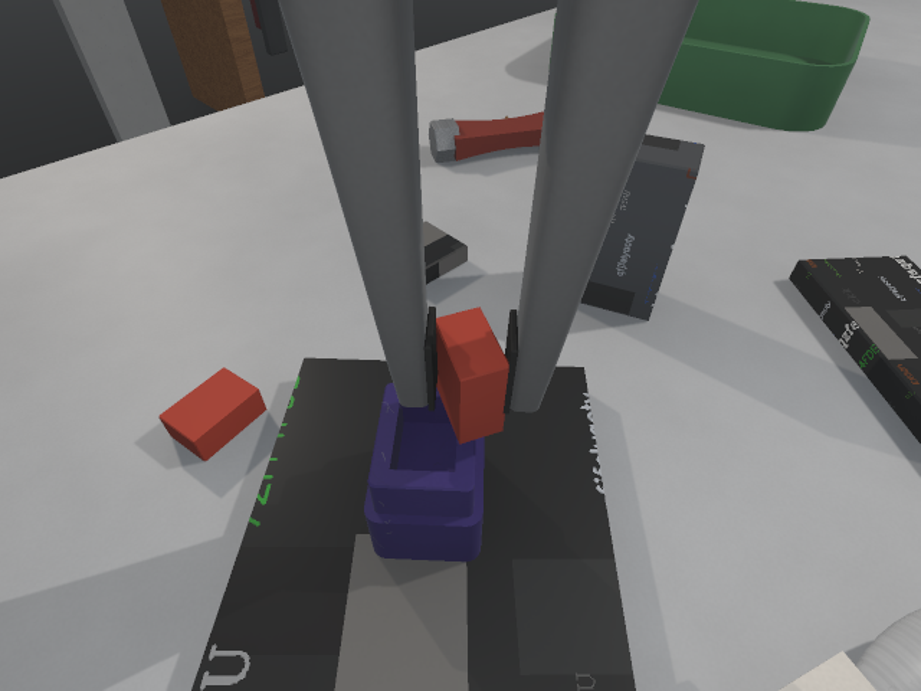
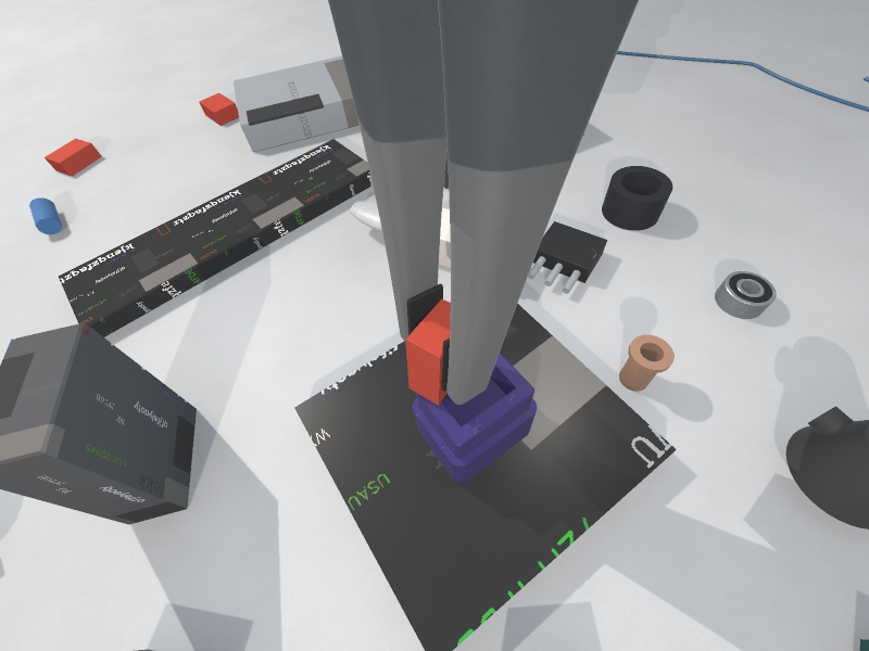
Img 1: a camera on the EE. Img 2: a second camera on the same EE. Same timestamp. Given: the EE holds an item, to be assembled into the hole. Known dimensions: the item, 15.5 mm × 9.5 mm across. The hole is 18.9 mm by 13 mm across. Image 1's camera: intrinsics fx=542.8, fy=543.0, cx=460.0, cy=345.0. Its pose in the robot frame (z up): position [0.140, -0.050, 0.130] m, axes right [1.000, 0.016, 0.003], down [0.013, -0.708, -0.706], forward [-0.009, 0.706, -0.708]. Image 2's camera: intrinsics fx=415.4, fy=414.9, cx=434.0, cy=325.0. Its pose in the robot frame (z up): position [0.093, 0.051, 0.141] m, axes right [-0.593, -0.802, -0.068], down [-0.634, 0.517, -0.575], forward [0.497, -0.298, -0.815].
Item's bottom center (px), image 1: (468, 408)
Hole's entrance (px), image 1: (426, 431)
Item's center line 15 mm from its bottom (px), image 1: (469, 366)
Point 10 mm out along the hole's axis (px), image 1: (424, 401)
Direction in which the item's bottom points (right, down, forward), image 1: [-0.01, 0.63, 0.78]
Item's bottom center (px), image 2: (439, 376)
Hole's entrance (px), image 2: (474, 389)
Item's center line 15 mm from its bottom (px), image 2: (440, 344)
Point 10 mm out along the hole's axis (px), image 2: (474, 371)
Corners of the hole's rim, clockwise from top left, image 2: (432, 391), (486, 355), (516, 387), (461, 427)
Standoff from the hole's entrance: 0.001 m
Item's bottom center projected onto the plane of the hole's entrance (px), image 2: (439, 378)
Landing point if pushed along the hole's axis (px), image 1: (468, 411)
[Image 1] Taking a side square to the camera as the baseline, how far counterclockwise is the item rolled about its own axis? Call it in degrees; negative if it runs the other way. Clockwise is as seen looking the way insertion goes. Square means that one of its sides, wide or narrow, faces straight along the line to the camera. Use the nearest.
22
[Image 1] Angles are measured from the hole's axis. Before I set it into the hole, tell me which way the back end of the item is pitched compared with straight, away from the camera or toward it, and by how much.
Toward the camera by 6°
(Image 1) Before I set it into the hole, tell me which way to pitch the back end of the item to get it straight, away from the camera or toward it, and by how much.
Away from the camera by 6°
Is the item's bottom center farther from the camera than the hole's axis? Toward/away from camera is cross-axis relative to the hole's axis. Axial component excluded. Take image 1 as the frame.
Yes
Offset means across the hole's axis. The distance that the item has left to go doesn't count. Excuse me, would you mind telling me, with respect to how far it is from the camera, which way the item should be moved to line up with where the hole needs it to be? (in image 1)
Nearer the camera
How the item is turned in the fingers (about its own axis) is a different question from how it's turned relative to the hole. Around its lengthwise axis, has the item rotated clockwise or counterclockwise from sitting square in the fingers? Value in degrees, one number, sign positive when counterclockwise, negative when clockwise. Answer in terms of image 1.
22
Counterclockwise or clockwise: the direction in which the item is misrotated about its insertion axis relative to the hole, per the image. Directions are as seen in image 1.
counterclockwise
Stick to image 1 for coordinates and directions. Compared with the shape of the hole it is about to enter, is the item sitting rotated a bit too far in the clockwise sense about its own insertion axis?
No
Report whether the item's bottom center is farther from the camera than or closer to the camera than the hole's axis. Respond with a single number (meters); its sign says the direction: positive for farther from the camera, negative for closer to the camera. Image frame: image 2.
0.004
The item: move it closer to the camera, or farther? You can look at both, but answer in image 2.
Closer
